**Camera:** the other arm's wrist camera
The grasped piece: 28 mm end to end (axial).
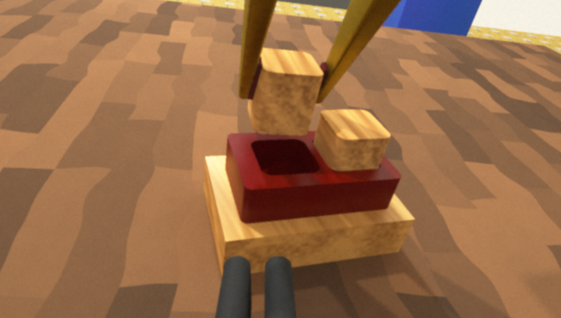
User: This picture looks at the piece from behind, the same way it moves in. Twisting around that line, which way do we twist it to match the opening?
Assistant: Counterclockwise.

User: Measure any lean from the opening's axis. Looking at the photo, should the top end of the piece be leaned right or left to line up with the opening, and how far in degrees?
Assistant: Left, 2°

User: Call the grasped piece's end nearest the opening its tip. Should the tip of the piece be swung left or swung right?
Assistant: It should be swung right.

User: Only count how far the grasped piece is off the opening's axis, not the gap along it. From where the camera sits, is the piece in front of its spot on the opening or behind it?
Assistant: behind

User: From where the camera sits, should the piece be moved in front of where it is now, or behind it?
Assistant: in front

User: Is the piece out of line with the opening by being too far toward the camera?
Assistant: No

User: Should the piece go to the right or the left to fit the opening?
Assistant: It should go to the right.

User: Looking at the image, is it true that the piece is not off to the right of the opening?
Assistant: Yes
